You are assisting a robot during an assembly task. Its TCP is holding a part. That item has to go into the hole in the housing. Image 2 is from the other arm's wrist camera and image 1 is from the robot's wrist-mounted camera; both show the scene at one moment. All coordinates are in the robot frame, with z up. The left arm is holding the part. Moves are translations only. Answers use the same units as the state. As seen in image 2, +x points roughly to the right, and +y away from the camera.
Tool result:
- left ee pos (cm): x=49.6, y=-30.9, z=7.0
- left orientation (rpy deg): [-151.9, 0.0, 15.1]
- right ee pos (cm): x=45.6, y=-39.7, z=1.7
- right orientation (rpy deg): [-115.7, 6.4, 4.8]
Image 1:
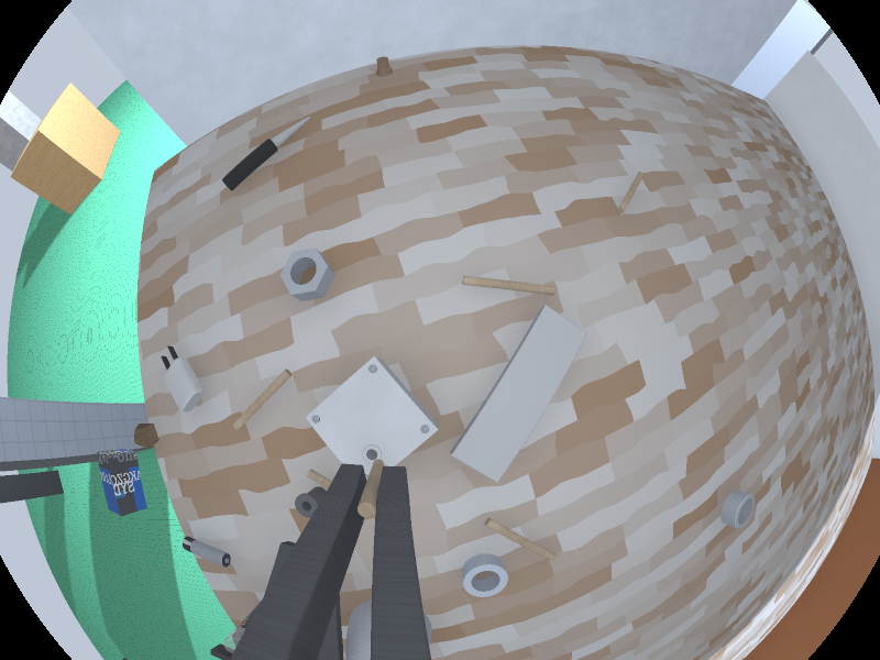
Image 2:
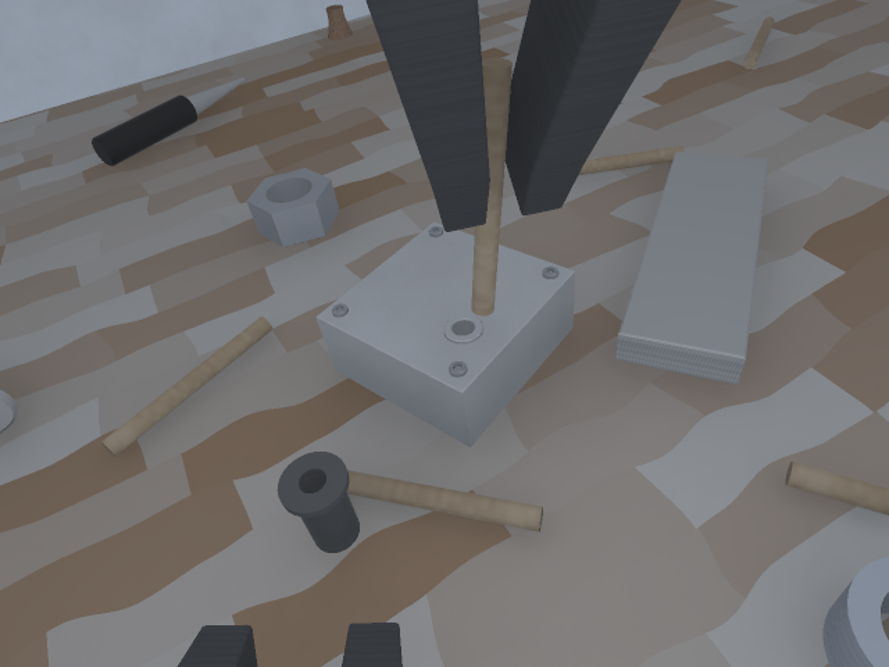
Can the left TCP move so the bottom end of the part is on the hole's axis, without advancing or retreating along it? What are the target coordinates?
x=49.0, y=-30.7, z=7.0

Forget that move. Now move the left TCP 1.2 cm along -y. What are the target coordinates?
x=49.6, y=-32.1, z=7.0
